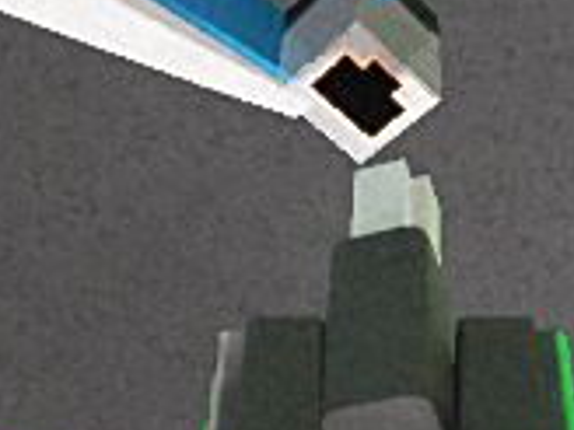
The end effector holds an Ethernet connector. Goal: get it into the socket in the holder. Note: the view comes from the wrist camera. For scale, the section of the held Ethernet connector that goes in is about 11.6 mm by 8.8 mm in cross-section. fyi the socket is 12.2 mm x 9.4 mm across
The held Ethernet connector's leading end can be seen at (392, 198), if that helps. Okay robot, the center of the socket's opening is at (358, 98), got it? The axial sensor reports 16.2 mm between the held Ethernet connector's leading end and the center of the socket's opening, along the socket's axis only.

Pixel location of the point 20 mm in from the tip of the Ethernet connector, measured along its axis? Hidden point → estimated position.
(391, 302)

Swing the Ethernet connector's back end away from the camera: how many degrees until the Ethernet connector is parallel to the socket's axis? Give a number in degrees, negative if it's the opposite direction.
0

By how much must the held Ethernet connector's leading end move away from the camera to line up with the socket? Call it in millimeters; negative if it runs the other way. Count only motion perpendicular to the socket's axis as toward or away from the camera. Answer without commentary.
-4.6

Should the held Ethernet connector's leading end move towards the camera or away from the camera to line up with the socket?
Towards

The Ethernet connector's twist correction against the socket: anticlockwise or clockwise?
The twist correction is anticlockwise.

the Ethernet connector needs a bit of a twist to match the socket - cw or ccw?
ccw

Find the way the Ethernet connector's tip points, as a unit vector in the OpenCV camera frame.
[0.01, -0.73, 0.68]

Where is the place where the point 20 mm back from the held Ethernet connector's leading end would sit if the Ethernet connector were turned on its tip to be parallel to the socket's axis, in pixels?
(391, 302)

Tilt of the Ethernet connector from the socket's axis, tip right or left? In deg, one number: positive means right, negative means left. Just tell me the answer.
0

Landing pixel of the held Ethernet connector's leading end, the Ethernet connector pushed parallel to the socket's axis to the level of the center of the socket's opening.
(393, 127)
